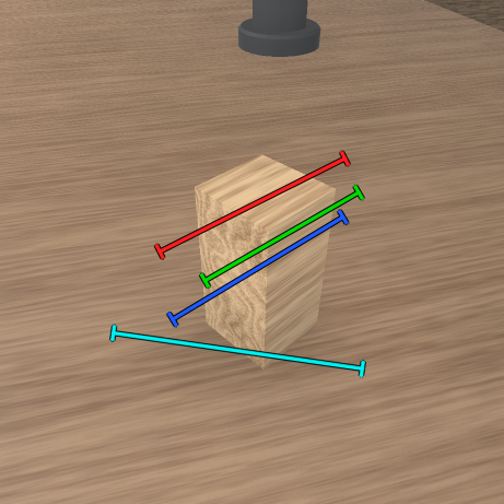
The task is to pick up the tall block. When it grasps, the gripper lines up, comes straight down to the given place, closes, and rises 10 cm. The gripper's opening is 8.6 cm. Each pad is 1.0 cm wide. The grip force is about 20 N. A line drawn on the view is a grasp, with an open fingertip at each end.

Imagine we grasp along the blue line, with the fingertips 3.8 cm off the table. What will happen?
It's held firmly, and lifts cleanly.
